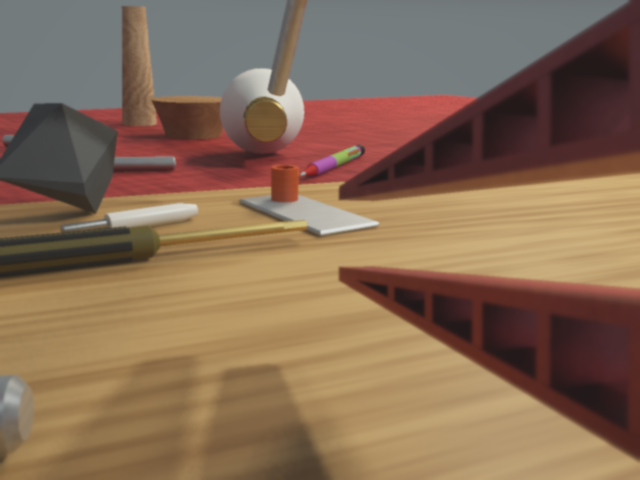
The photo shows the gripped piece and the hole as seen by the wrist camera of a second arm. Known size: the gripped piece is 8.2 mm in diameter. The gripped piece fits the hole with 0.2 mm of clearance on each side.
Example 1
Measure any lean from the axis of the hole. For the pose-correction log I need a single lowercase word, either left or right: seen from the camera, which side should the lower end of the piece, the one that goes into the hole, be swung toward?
right
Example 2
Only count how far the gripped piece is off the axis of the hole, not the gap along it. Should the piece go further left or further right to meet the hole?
right
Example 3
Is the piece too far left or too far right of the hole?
left
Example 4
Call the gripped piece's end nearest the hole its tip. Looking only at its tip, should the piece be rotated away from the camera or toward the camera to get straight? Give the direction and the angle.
Toward the camera, 14°
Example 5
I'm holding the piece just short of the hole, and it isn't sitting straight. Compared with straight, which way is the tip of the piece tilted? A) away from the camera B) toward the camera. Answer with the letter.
A
